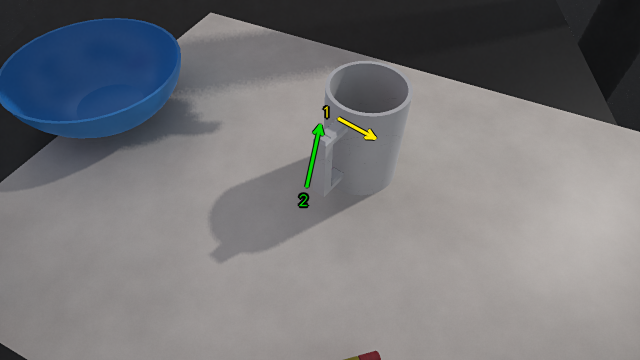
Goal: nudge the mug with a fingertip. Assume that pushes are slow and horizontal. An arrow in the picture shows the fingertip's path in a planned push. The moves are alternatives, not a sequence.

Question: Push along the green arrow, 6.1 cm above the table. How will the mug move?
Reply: It slides, and turns clockwise by about 40° (seen from above).

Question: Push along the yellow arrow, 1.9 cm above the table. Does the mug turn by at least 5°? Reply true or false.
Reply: true

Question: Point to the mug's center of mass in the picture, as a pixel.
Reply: (358, 139)
